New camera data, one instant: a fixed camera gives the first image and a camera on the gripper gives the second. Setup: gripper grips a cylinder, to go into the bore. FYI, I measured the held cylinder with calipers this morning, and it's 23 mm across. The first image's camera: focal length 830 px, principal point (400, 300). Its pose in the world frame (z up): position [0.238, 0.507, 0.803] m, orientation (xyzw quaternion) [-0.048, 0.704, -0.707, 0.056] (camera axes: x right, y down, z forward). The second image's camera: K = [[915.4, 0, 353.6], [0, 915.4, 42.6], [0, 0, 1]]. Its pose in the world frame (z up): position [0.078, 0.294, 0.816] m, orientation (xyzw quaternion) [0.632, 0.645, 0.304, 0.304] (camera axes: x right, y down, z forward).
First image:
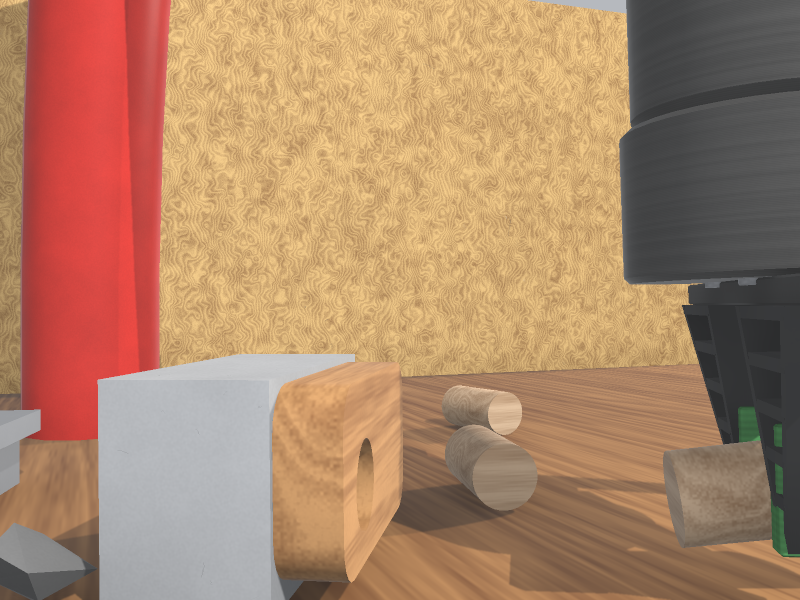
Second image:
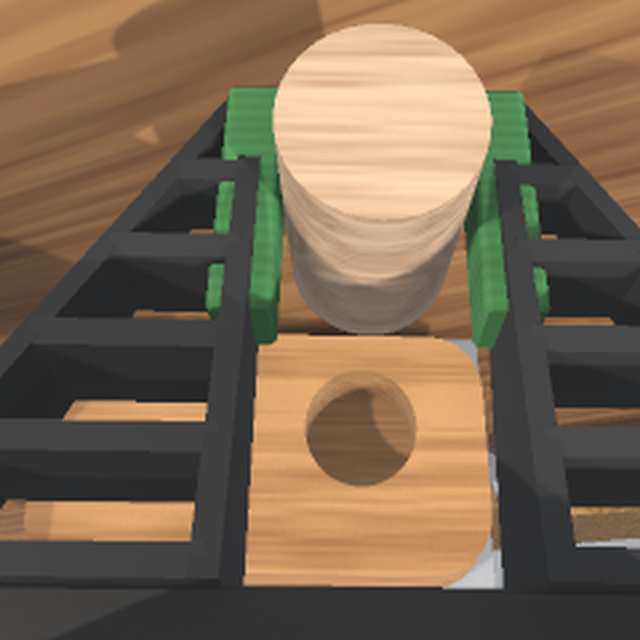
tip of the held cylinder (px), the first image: (673, 498)
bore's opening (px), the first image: (365, 484)
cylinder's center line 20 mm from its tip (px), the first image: (759, 489)
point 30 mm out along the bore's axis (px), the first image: (483, 487)
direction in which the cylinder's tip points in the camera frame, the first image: [-0.98, 0.14, 0.14]
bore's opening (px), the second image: (361, 426)
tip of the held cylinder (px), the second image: (369, 255)
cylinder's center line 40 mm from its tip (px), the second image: (380, 137)
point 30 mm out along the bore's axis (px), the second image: (364, 376)
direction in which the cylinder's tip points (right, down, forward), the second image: [-0.02, 0.52, 0.85]
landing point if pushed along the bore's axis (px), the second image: (358, 416)
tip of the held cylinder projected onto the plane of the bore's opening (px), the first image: (366, 491)
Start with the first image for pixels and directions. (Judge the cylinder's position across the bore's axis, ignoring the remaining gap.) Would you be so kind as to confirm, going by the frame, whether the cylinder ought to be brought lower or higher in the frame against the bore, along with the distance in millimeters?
Higher, 2 mm
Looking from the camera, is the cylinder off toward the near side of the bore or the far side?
Far side
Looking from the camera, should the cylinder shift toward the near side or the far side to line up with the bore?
Near side
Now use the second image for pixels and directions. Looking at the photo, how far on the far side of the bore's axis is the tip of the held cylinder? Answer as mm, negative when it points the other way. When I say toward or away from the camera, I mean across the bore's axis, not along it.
2
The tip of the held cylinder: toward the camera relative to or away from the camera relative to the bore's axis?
away
